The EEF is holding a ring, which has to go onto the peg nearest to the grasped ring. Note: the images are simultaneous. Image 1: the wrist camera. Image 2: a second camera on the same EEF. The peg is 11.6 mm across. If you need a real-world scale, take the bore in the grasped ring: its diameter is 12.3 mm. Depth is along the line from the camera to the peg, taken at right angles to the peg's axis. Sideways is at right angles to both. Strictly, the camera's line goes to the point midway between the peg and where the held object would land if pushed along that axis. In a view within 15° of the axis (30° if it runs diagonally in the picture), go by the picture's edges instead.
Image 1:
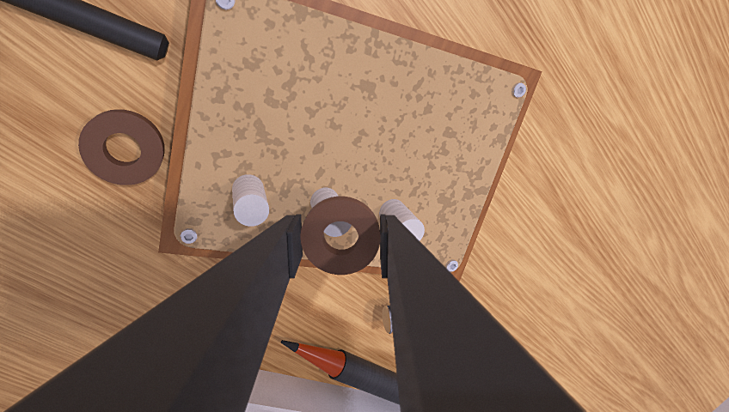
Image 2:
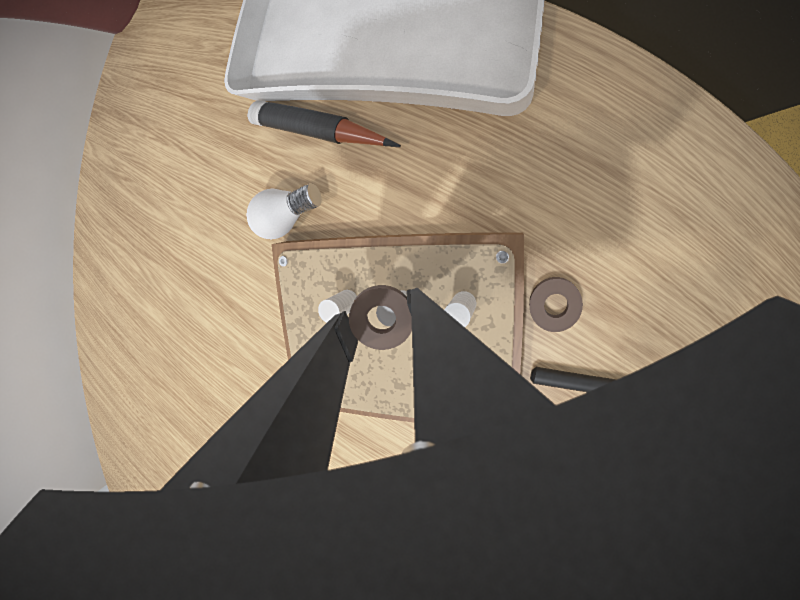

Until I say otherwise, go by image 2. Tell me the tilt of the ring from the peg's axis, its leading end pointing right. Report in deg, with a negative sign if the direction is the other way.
-18
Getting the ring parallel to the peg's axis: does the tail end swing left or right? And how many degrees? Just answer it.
left, 18°
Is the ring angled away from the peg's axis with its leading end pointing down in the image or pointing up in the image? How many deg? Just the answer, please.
up, 2°
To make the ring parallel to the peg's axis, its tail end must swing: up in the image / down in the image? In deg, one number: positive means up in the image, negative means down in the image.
+2
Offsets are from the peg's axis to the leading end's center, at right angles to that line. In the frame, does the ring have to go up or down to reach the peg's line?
It has to go down in the frame.
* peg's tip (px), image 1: [336, 222]
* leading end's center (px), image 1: [341, 233]
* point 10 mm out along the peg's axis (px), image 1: [343, 234]
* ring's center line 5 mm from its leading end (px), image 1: [340, 238]
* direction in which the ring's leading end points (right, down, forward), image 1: [0.00, -0.29, 0.96]
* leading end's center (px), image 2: [382, 315]
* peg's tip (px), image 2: [388, 314]
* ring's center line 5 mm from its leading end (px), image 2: [381, 319]
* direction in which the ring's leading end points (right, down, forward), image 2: [0.00, -0.29, 0.96]
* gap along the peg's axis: 6.4 mm
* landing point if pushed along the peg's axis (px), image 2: [387, 311]
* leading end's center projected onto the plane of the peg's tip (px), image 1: [337, 225]
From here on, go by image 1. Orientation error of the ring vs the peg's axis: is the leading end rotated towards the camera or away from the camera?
away
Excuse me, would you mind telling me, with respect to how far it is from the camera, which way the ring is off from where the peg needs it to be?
Too far from the camera
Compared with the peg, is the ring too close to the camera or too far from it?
Too far
